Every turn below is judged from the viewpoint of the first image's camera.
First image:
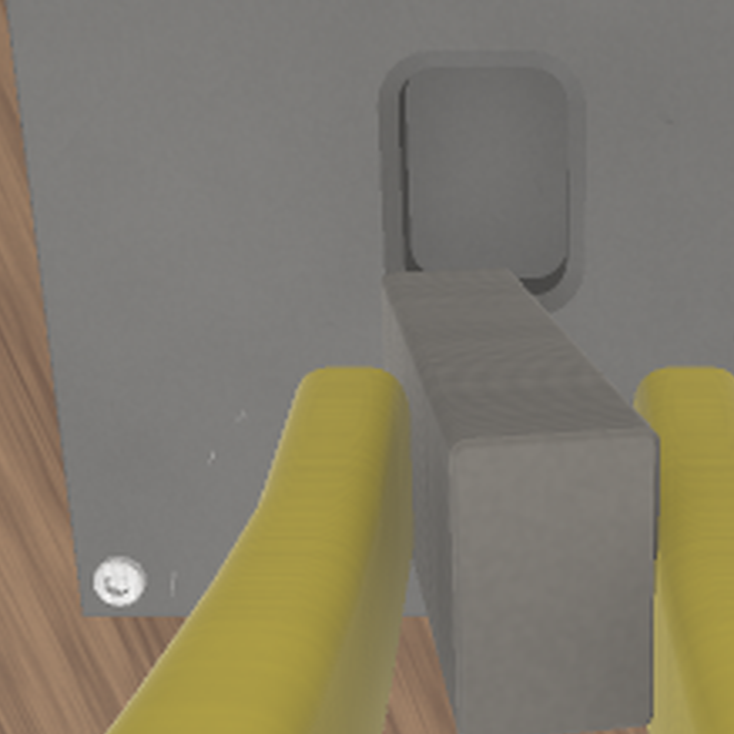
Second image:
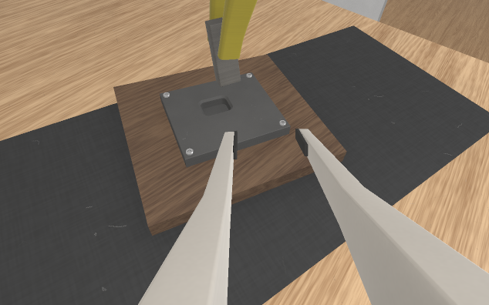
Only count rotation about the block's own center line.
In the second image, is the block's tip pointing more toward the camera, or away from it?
away
